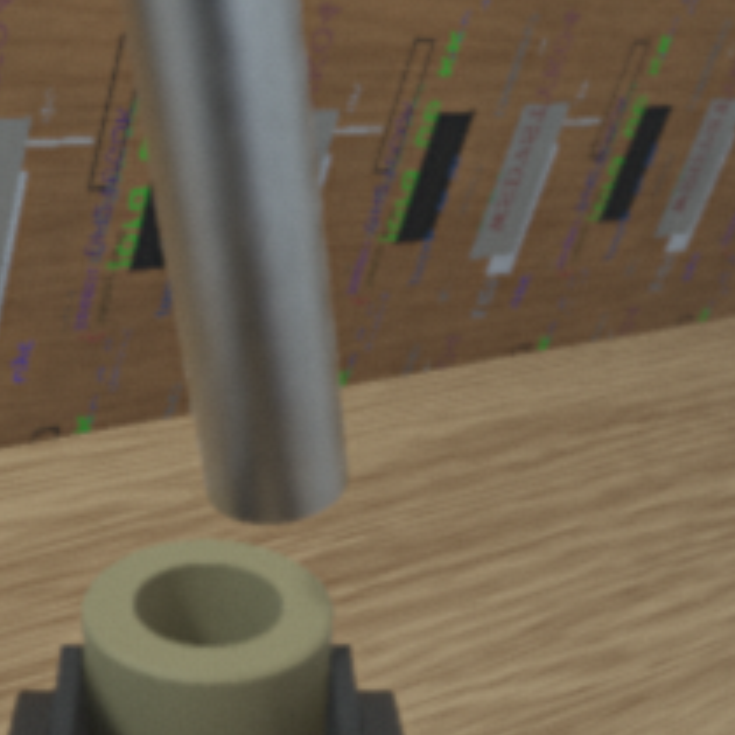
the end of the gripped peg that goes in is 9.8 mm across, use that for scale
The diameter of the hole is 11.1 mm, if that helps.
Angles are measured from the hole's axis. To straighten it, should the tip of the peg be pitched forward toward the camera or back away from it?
The tip should be pitched forward toward the camera.
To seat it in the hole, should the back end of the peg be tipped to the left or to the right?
right
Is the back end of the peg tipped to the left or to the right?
left
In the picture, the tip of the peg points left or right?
right
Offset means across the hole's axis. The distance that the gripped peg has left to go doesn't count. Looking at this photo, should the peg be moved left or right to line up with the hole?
It should be moved left.
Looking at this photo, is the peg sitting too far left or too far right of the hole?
It's sitting too far right.
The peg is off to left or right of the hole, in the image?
Right
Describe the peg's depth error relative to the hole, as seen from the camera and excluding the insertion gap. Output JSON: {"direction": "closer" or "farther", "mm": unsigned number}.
{"direction": "closer", "mm": 2}
